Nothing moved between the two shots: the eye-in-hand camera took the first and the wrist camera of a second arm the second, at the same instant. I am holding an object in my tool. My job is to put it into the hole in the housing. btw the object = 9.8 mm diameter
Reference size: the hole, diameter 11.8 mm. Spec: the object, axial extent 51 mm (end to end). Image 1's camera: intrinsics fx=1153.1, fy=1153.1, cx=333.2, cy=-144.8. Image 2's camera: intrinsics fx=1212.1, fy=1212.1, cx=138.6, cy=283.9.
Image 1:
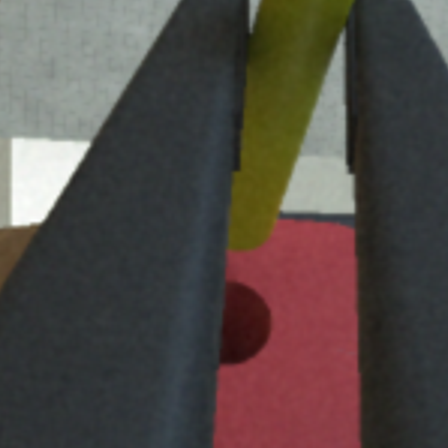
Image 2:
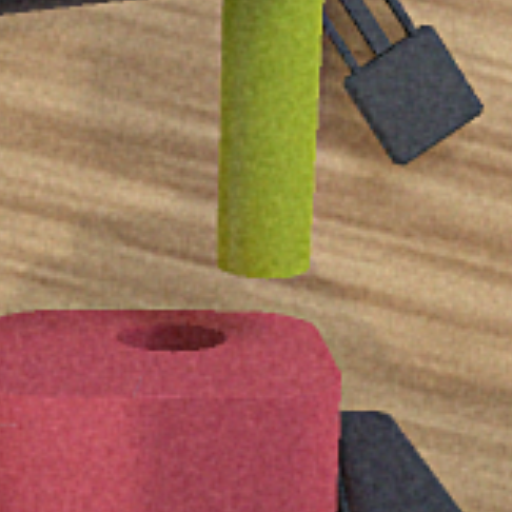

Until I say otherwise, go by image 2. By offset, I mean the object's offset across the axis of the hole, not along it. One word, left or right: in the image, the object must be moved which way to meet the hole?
left
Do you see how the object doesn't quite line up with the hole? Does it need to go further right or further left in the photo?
It needs to go further left.
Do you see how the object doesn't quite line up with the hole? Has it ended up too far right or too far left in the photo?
It's ended up too far right.
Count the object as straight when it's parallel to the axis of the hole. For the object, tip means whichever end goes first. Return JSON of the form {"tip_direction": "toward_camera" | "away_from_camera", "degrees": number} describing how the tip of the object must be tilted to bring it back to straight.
{"tip_direction": "toward_camera", "degrees": 7}
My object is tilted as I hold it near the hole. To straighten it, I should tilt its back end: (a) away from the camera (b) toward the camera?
a
